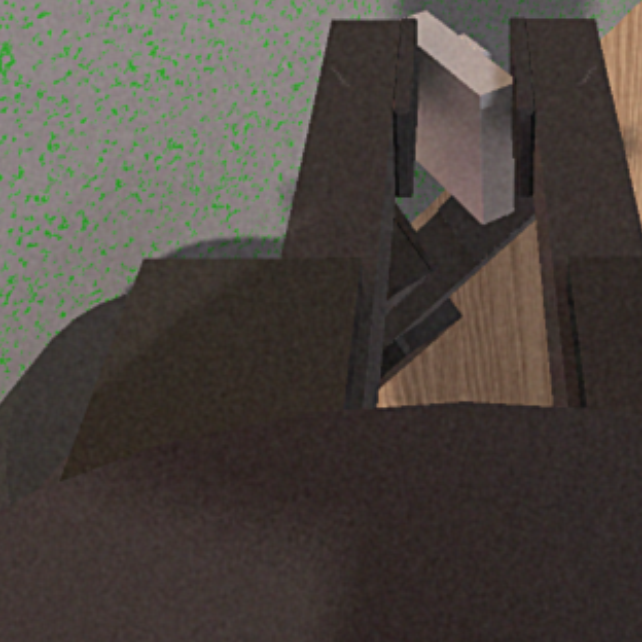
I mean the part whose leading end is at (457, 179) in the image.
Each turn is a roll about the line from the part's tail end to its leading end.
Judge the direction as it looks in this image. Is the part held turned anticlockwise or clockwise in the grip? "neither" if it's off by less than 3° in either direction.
anticlockwise

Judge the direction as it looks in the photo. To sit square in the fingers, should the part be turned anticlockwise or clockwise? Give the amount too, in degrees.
32.0° clockwise

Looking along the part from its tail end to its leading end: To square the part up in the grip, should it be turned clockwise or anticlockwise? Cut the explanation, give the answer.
clockwise

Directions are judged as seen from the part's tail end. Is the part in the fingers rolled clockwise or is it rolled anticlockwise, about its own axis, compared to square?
anticlockwise
